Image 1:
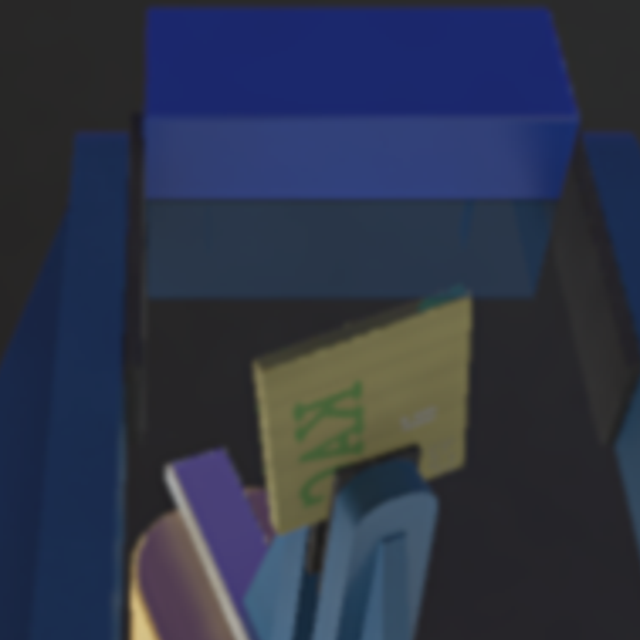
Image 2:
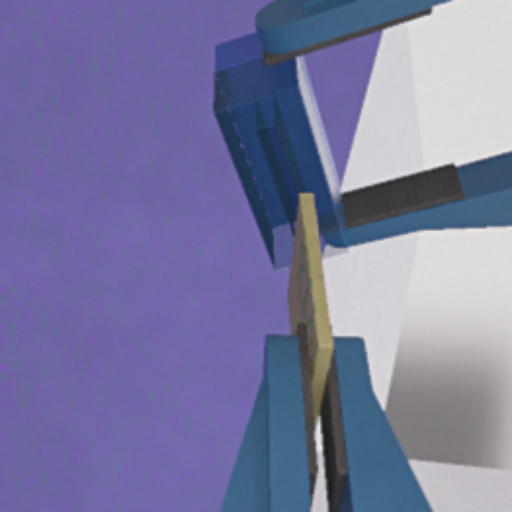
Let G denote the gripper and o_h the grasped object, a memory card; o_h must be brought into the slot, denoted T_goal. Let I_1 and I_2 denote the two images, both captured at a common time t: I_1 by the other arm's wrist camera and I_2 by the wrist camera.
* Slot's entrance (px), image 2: x=285, y=187
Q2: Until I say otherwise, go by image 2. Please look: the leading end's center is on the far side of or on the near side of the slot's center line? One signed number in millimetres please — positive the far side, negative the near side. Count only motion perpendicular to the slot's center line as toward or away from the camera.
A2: 4
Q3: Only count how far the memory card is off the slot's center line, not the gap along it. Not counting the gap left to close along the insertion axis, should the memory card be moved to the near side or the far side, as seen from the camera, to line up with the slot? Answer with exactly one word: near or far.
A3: near
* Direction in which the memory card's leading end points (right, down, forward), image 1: [-0.10, -0.71, -0.70]
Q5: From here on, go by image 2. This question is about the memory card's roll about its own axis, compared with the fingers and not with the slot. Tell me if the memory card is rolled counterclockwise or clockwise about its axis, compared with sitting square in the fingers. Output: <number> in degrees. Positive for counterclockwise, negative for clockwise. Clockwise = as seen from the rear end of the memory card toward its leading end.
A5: -0.1
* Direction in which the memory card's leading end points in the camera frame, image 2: [-0.01, -0.80, 0.61]
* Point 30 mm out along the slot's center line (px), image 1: x=314, y=419
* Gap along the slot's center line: 12 mm
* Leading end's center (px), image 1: x=363, y=326
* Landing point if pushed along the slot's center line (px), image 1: x=374, y=247
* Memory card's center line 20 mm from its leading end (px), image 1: x=366, y=436
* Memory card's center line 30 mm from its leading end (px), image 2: x=315, y=386
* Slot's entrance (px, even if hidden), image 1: x=334, y=242
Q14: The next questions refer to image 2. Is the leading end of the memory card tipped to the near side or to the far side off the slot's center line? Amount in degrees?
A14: Near side, 5.8°
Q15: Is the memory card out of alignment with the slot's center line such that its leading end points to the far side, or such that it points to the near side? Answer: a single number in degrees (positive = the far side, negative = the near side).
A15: -5.8
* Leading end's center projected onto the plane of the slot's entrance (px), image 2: x=295, y=203
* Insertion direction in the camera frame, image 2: [0.03, -0.73, 0.68]
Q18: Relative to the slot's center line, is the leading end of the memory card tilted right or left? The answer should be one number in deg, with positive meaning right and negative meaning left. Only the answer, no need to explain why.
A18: -1.4
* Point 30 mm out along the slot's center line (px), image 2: x=293, y=300
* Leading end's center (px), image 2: x=299, y=246
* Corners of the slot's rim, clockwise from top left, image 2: x=256, y=131, x=275, y=125, x=312, y=238, x=295, y=243
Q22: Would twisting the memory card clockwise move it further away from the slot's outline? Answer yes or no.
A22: Yes
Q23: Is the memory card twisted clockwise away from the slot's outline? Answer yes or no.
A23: Yes
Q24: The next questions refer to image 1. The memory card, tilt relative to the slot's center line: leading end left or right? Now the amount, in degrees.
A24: Left, 5.9°
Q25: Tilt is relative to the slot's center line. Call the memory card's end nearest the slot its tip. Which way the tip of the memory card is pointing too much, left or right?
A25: It points too much to the left.
